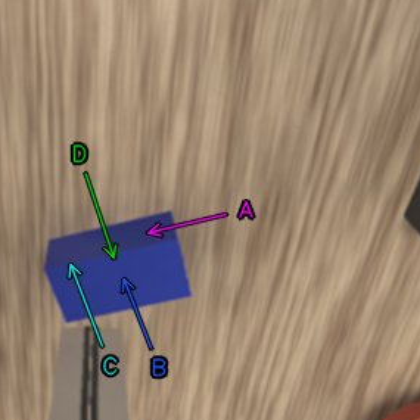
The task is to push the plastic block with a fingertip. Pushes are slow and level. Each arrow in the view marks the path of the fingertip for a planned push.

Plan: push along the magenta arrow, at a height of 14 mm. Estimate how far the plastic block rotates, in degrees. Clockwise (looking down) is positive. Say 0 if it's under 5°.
-12

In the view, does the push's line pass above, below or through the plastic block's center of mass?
Above it

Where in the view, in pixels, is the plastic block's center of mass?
(118, 267)

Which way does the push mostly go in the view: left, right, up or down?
left

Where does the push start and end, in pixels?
From (226, 214) to (148, 232)
